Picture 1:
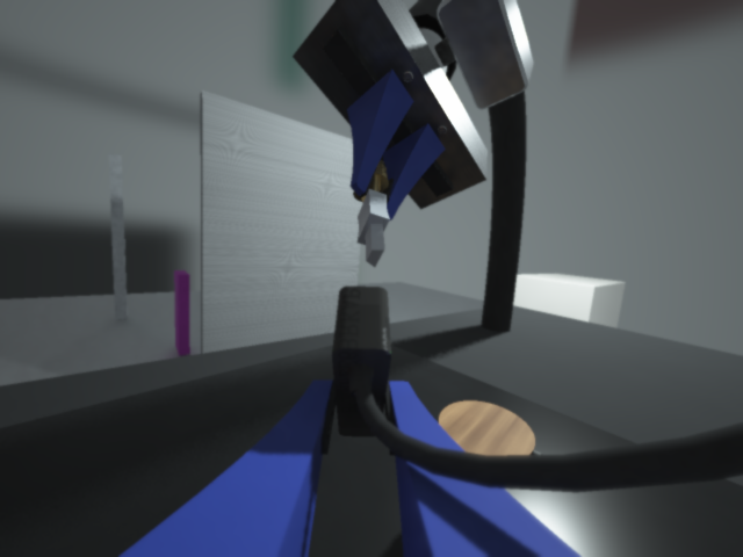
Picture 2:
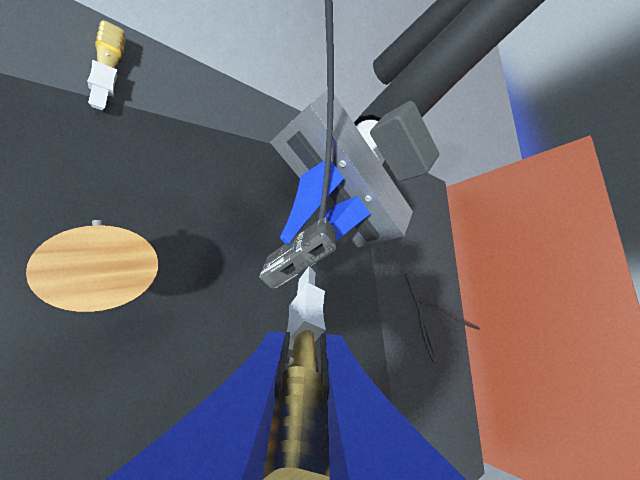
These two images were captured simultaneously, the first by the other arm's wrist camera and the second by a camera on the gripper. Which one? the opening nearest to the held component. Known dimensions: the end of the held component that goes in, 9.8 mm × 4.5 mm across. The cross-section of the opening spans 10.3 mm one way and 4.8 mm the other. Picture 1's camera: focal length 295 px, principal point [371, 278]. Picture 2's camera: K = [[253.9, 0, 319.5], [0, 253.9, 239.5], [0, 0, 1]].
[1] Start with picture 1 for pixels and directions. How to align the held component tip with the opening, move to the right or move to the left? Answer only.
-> left

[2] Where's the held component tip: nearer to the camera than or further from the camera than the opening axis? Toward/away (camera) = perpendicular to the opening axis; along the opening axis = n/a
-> further

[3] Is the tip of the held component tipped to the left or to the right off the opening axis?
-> right

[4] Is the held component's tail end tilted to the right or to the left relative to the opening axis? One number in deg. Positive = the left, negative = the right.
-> 1.6

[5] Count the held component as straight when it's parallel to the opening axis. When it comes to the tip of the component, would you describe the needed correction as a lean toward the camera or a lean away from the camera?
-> Toward

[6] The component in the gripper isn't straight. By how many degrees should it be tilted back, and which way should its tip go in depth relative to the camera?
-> 1.7°, tip toward the camera

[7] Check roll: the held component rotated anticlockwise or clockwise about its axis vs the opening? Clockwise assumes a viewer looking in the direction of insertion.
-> anticlockwise
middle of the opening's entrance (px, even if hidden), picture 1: [362, 303]
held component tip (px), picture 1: [374, 257]
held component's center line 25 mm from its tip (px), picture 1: [372, 220]
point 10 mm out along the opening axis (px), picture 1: [363, 281]
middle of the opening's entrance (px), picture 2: [317, 250]
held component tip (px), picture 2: [308, 274]
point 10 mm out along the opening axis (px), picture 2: [316, 260]
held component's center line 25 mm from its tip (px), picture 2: [305, 313]
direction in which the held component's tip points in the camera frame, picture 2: [0.00, -0.50, 0.87]
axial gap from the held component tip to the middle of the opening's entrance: 25.0 mm
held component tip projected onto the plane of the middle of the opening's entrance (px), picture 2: [311, 247]
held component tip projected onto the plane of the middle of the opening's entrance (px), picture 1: [375, 307]
